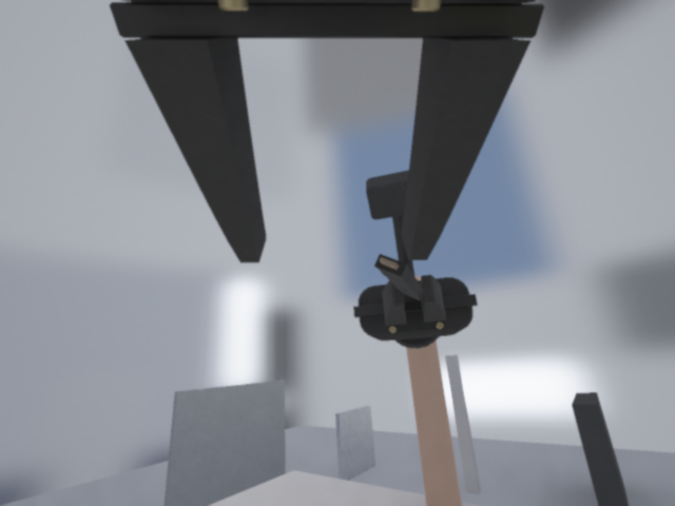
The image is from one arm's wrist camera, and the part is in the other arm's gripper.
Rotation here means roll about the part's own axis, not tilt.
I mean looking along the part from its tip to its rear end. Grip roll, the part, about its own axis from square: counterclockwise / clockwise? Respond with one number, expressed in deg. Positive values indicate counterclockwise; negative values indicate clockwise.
-30.3
